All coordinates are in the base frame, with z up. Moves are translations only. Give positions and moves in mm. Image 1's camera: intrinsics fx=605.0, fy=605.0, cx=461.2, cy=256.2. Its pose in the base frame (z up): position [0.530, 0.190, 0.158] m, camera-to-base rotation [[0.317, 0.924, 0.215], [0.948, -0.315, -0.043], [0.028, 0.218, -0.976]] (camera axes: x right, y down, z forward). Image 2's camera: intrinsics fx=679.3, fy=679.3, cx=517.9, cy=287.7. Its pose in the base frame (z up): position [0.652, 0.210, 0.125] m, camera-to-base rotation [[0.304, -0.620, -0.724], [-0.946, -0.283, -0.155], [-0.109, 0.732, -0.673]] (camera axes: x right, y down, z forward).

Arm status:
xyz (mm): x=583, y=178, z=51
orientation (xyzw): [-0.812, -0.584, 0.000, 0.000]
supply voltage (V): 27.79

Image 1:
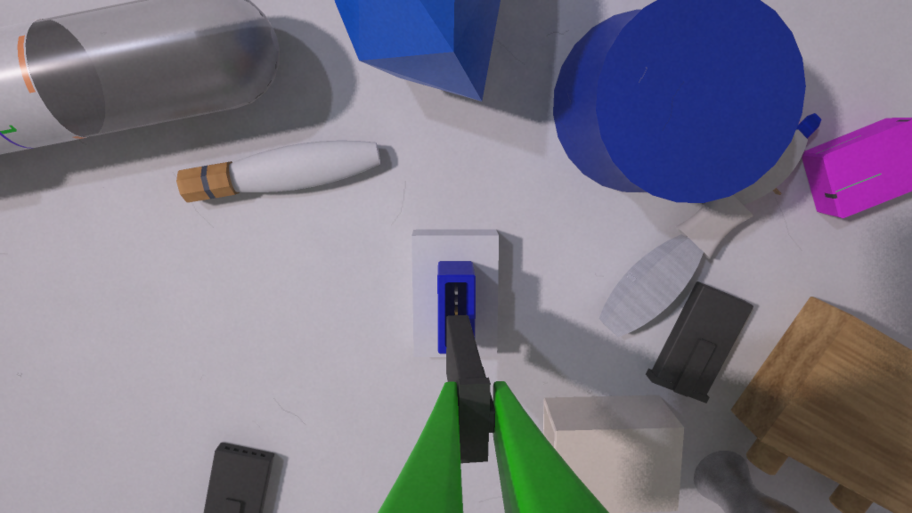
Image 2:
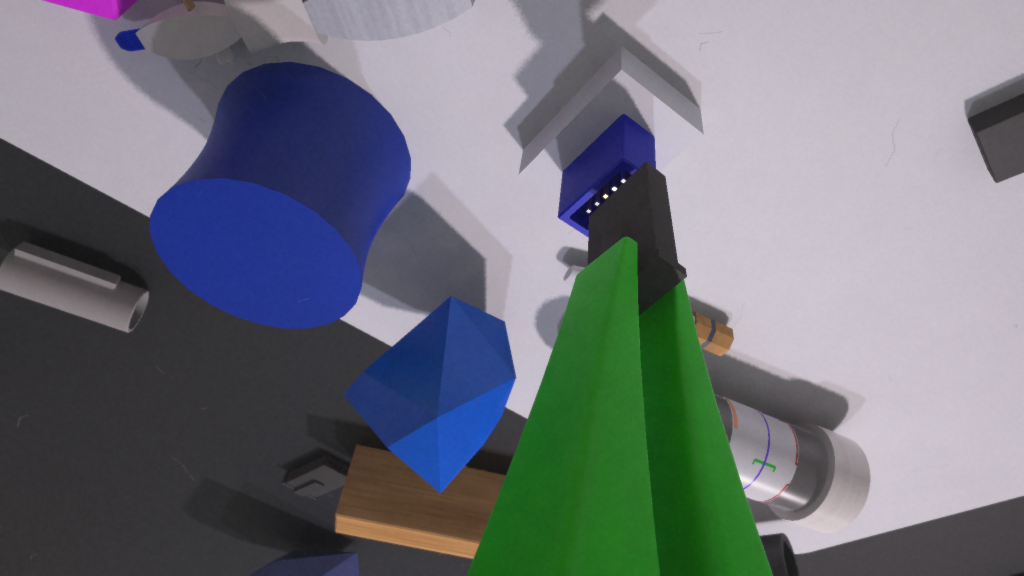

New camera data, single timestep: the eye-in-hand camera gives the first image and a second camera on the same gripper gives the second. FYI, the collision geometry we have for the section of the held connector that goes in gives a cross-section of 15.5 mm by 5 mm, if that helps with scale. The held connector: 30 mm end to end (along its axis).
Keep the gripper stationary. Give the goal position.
x=583, y=178, z=51
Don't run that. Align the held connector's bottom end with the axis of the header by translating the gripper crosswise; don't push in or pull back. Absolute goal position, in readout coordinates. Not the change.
x=577, y=180, z=51
